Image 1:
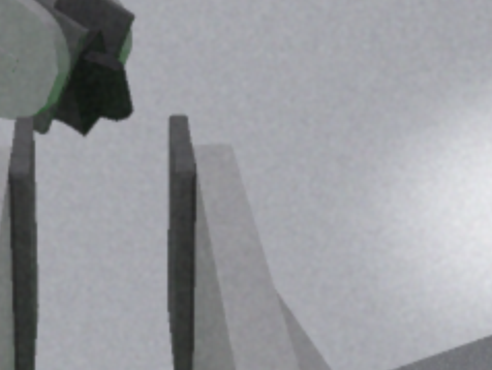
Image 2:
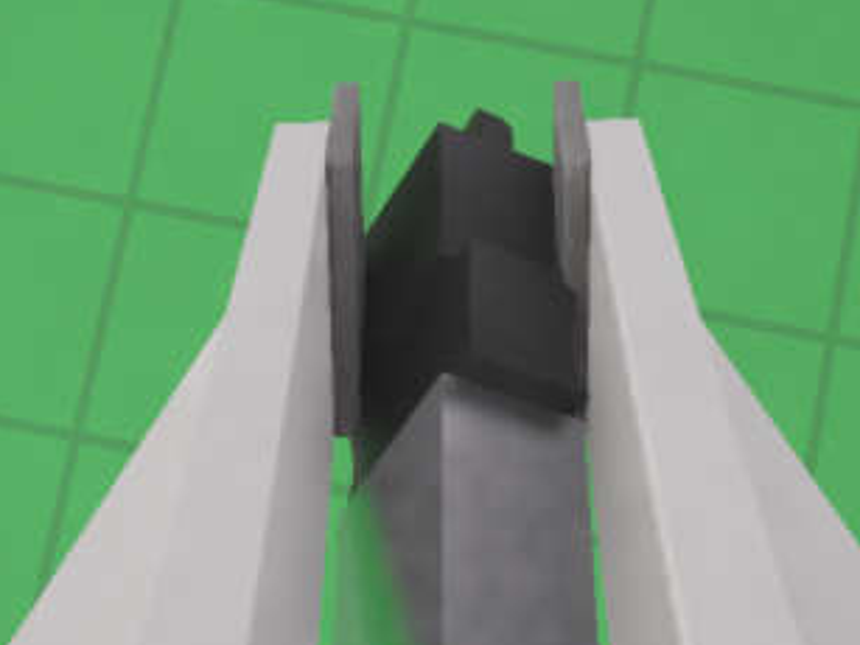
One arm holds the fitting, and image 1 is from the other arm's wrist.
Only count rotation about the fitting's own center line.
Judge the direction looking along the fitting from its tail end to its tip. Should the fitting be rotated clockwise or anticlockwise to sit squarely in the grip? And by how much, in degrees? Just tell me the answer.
Anticlockwise, 27 deg
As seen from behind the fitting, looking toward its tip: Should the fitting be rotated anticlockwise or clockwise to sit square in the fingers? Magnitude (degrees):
Anticlockwise, 27 deg
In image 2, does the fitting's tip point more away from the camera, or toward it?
Away
